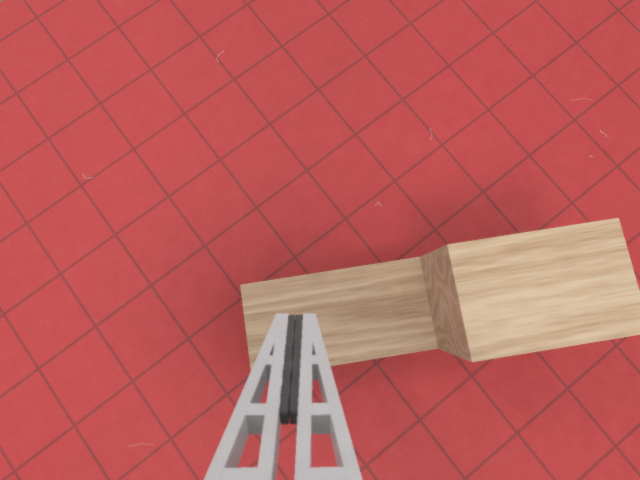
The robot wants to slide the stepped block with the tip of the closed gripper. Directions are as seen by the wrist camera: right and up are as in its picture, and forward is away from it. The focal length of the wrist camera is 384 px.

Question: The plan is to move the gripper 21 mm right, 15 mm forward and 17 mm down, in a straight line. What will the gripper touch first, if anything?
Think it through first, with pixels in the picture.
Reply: Path of the gripper's tip: [296, 319] to [359, 359]
Height above the table: 45 mm to 28 mm
Nothing is in the way.
Answer: Nothing

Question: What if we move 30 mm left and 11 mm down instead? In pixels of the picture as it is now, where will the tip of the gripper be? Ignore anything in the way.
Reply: [198, 356]

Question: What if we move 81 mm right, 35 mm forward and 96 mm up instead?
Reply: [502, 61]

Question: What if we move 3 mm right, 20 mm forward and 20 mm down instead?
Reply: [307, 364]

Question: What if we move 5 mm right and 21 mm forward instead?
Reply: [314, 308]

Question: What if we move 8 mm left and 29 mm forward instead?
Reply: [280, 304]

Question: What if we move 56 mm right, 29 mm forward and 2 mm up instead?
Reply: [446, 299]
